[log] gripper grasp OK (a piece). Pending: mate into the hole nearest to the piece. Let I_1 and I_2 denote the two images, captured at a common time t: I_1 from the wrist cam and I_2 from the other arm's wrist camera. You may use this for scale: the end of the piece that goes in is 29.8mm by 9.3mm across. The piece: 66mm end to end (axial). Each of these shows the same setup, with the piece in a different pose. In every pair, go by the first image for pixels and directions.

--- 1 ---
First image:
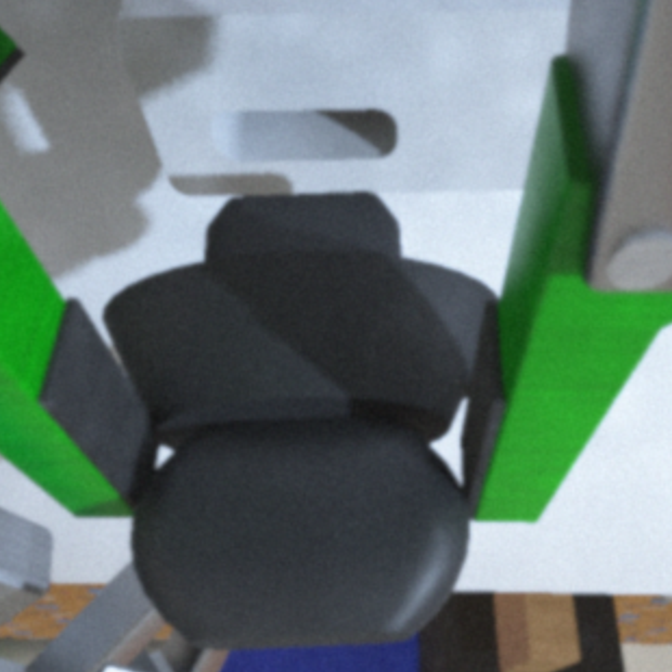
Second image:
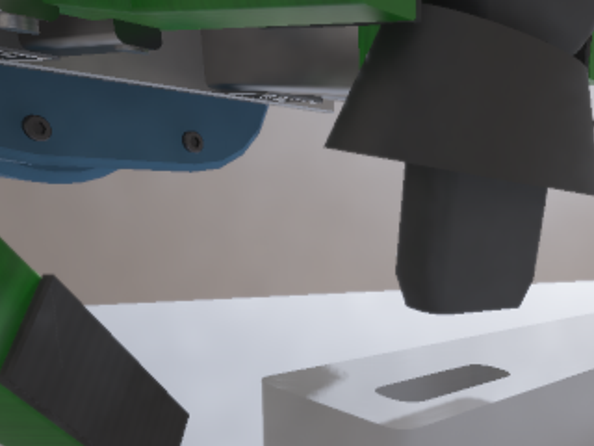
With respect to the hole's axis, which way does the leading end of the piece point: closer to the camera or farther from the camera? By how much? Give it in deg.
closer, 1.9 deg

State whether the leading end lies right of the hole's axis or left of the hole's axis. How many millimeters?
0 mm

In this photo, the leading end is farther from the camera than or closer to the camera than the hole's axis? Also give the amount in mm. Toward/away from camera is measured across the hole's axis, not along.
farther, 3 mm

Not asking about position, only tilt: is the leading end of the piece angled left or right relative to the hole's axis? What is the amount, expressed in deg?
left, 2.0 deg

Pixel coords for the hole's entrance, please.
(305, 136)

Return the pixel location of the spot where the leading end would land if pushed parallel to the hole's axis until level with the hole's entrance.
(307, 150)

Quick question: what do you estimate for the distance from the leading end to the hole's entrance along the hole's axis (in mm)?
14 mm

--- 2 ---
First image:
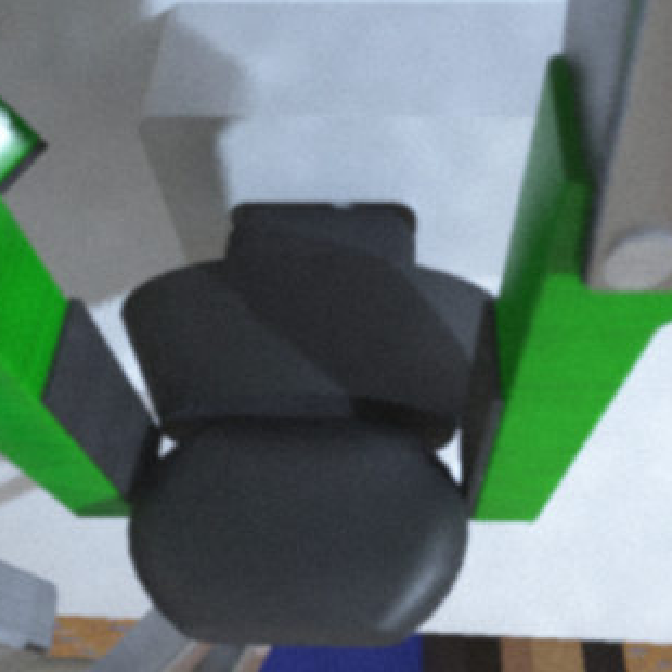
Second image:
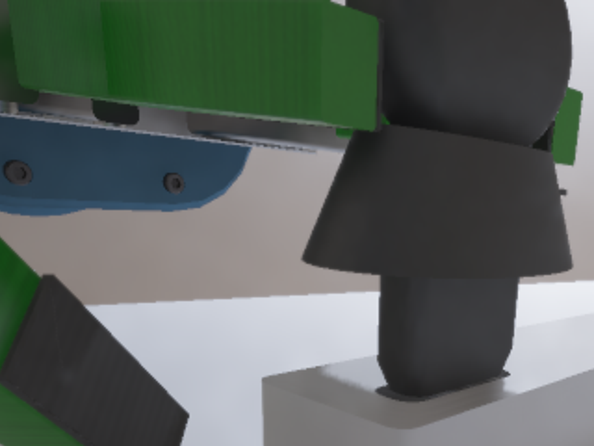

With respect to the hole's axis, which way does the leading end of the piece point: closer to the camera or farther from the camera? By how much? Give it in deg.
0.0 deg

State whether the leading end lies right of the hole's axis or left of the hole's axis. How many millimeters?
0 mm

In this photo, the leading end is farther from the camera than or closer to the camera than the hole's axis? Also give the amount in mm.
0 mm

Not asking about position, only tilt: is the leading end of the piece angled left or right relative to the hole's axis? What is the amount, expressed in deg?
0.0 deg

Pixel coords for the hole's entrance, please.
(324, 224)

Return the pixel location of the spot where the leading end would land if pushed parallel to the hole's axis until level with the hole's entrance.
(324, 224)

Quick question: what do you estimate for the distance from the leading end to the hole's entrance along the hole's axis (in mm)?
0 mm
